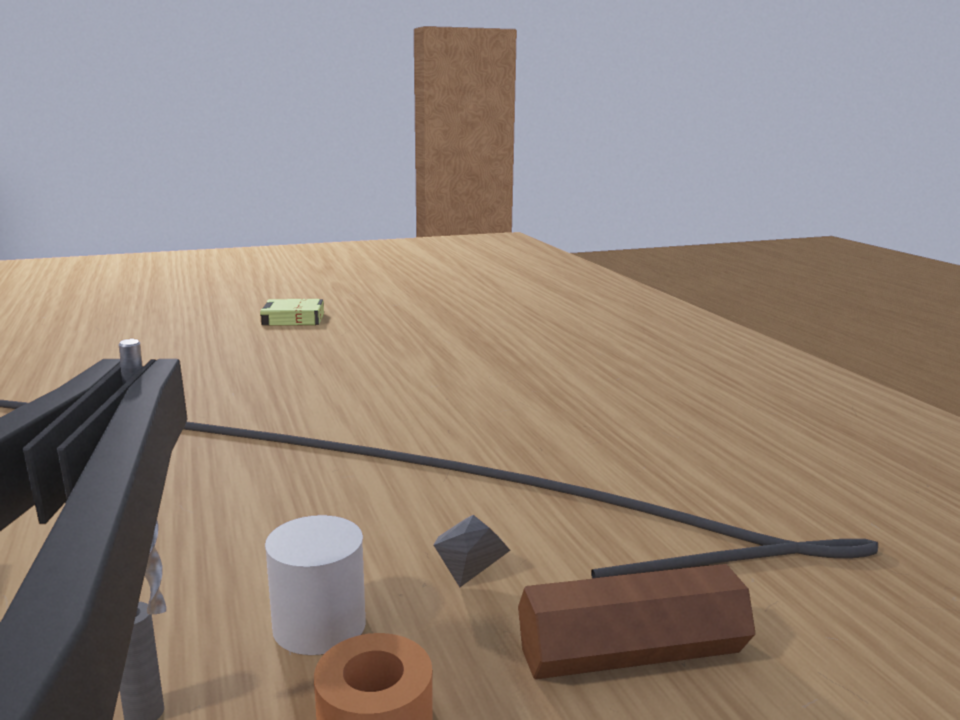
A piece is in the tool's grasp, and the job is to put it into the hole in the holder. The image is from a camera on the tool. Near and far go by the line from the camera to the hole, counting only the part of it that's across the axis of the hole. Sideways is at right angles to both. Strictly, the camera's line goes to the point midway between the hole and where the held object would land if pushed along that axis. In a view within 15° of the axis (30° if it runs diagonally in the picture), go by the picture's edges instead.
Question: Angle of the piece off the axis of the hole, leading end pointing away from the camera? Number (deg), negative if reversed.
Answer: -1.9

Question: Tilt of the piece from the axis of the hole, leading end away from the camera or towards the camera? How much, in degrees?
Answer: 1.9° towards

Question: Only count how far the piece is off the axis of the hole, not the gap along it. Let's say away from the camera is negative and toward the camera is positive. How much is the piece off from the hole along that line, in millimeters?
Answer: +8 mm

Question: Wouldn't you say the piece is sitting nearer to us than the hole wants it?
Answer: Yes

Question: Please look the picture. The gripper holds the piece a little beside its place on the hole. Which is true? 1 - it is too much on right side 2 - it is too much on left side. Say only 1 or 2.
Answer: 1

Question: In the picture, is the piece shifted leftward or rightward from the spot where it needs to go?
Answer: It's shifted rightward.

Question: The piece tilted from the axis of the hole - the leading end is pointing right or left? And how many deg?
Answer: 1.5° left
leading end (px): [156, 611]
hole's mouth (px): [129, 613]
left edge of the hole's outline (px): [118, 615]
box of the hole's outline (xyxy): [118, 607, 140, 619]
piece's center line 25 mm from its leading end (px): [146, 511]
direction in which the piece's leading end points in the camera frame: [-0.02, 0.96, 0.27]
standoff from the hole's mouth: 4 mm
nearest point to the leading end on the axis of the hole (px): [127, 598]
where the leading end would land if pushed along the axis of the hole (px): [158, 626]
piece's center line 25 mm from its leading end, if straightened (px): [143, 513]
